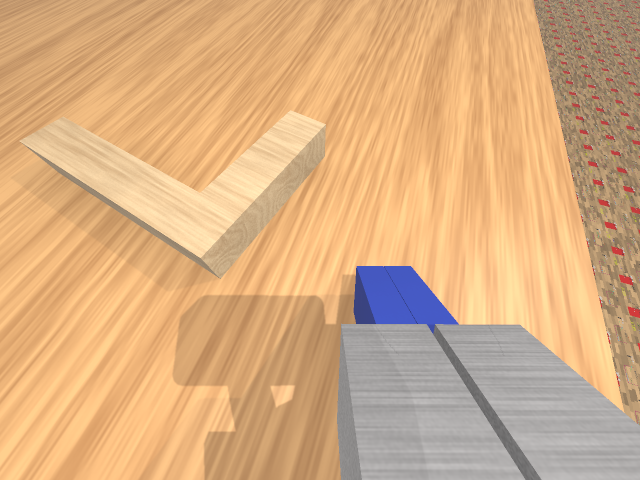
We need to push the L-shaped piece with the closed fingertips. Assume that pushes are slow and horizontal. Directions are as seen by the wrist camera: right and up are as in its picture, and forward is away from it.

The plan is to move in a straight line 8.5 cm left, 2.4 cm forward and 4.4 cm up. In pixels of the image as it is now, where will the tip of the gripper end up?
[218, 201]

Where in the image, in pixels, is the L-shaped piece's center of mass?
[186, 183]

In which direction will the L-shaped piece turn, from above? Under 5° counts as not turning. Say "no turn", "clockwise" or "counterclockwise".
no turn

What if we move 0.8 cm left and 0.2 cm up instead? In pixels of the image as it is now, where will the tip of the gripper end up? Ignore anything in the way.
[363, 284]

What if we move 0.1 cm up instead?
[380, 285]
